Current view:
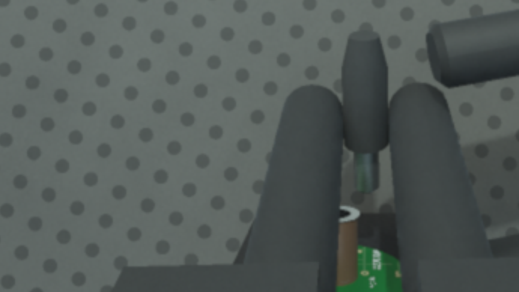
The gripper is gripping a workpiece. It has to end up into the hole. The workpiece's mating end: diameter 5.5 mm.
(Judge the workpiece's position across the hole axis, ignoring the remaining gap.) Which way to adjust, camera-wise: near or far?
Near.
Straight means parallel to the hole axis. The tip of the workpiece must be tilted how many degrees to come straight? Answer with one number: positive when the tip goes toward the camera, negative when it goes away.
+16°
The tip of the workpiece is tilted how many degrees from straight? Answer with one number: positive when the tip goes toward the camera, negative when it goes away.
-16°
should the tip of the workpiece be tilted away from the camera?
no
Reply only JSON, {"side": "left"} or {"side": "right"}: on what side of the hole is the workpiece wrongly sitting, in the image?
{"side": "right"}
